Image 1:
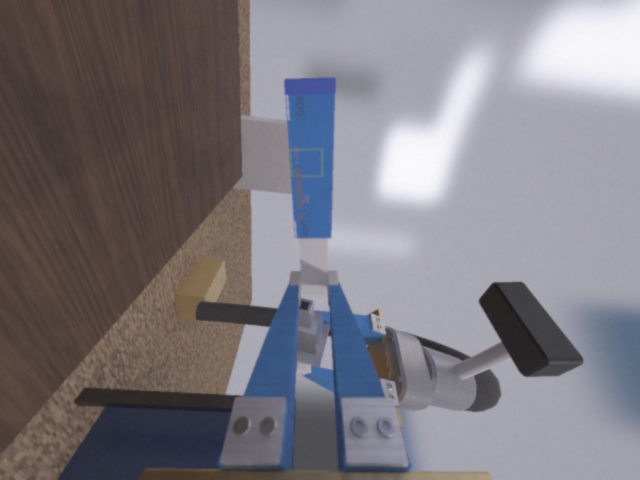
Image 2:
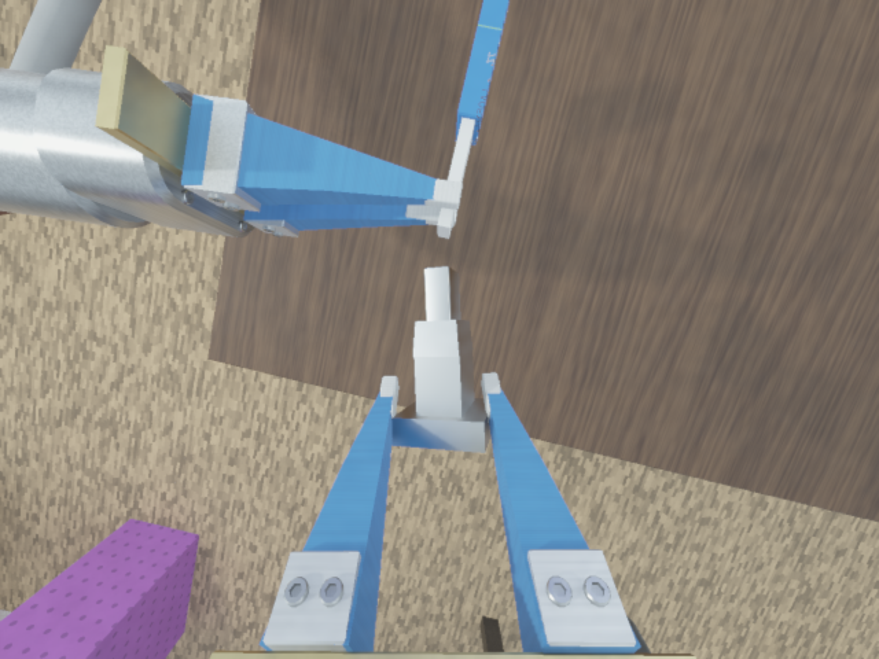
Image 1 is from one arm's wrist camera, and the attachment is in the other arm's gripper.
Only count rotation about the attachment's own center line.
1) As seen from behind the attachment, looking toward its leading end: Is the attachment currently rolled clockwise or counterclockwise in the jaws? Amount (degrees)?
counterclockwise, 15°
